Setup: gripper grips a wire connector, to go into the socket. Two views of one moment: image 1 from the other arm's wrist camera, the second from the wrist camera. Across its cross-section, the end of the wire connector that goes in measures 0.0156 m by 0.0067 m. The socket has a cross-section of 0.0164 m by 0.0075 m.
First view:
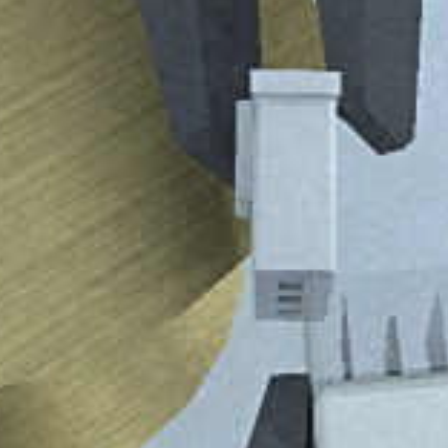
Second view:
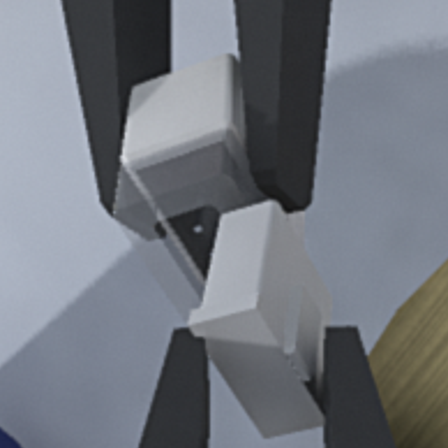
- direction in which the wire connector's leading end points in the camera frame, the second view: [0.10, -0.59, 0.80]
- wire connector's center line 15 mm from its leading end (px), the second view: (262, 361)
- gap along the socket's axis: 2.2 mm
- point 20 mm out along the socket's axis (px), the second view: (207, 406)
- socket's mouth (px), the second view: (213, 264)

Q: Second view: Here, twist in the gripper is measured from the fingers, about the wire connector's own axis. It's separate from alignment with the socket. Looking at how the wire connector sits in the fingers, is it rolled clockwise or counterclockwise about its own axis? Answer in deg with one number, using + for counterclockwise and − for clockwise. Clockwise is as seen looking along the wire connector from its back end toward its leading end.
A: 25

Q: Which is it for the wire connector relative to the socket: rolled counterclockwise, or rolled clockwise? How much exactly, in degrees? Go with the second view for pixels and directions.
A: counterclockwise, 2°
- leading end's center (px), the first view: (291, 299)
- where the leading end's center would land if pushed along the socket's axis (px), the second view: (278, 243)

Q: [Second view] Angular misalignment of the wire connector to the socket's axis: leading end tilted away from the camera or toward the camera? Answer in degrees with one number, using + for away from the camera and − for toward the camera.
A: 1

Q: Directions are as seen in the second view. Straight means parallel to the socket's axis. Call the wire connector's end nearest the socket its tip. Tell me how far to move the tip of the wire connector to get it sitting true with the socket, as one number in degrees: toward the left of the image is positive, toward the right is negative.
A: 7°

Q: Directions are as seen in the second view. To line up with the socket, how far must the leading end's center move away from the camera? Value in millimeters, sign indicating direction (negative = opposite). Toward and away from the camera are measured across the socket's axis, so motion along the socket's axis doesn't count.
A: 3.2

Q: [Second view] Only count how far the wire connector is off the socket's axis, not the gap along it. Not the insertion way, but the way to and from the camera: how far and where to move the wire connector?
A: 3.2 mm farther from the camera
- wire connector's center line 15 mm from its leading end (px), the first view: (293, 130)
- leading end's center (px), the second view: (278, 257)
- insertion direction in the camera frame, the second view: [-0.02, -0.61, 0.79]
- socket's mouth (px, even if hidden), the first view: (386, 316)
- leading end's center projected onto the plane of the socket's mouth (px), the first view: (293, 325)
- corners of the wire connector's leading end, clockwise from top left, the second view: (219, 213), (276, 196), (335, 300), (280, 314)
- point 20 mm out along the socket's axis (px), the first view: (361, 99)

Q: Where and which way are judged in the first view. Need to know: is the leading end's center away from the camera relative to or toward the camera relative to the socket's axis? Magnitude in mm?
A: toward, 0.3 mm

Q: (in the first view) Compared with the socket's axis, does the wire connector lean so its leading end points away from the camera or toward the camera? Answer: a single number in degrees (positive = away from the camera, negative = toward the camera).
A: 3

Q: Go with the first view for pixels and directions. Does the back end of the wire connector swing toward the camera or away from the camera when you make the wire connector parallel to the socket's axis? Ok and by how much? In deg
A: away, 3°
